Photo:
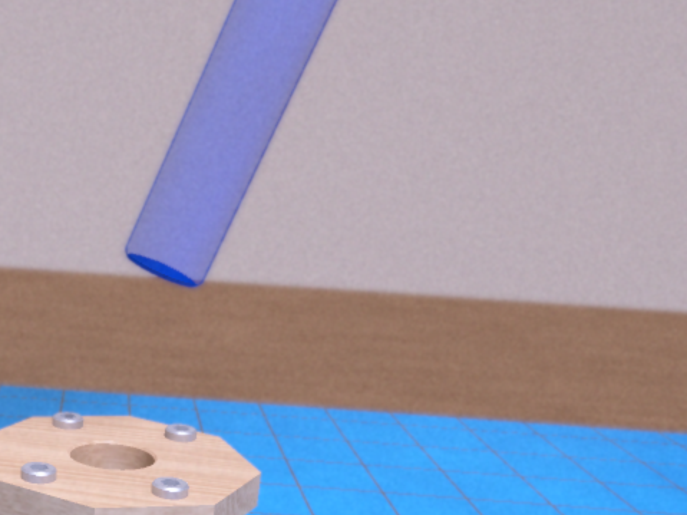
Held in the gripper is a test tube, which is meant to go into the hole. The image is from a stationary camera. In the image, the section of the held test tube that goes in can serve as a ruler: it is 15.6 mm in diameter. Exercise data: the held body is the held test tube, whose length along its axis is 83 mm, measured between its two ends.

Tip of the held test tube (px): x=161, y=270
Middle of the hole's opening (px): x=112, y=454
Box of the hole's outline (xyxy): [70, 441, 154, 469]
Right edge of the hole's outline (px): x=154, y=458
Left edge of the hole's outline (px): x=70, y=450
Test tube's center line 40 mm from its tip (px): x=260, y=54
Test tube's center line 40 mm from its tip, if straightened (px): x=182, y=36
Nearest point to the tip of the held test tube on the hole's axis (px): x=127, y=263

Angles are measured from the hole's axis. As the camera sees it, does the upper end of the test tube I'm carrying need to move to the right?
No

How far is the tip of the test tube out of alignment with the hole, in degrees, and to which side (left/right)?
19.3 degrees, left

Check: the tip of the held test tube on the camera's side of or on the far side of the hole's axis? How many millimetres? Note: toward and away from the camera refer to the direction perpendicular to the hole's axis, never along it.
Camera's side, 5 mm

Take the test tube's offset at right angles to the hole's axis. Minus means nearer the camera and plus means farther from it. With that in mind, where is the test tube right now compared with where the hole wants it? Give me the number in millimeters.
-5 mm

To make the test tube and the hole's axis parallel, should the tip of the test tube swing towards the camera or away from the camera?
Towards
